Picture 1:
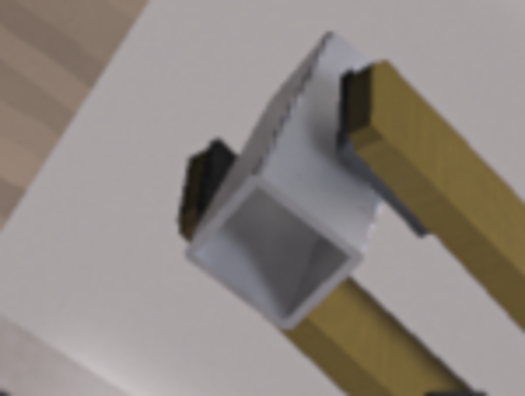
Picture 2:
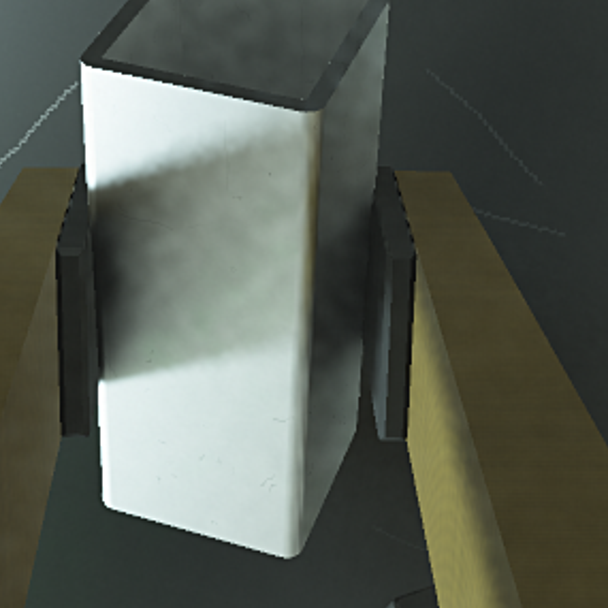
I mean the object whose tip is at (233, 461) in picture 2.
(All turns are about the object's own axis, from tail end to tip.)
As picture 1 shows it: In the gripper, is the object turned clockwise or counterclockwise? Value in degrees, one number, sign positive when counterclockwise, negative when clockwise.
20
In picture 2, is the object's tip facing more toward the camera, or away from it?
Away
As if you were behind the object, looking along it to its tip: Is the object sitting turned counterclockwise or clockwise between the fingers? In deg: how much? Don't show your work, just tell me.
Clockwise, 20°
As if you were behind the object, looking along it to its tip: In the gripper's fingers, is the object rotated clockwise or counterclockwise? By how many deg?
Clockwise, 20°
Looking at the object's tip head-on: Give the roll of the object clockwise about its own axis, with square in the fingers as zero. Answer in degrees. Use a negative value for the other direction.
-20
